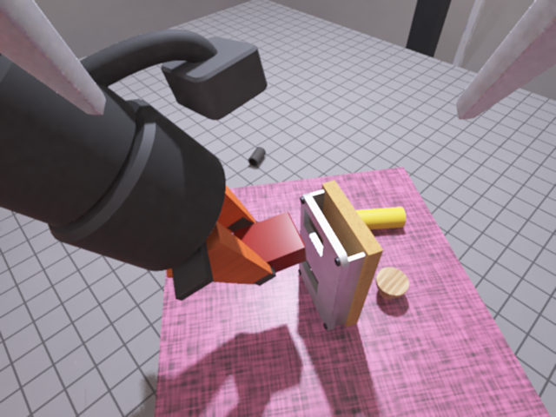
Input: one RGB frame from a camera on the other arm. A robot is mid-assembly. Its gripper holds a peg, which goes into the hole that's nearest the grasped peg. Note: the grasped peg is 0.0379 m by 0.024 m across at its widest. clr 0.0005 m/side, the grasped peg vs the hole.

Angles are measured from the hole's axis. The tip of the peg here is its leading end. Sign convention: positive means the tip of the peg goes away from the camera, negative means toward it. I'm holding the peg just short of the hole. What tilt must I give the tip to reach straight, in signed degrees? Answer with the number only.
5
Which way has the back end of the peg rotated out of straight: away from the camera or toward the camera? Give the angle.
Away from the camera, 5°
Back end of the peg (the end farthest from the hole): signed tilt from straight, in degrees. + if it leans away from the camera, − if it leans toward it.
5°
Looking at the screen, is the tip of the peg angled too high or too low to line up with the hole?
Too high
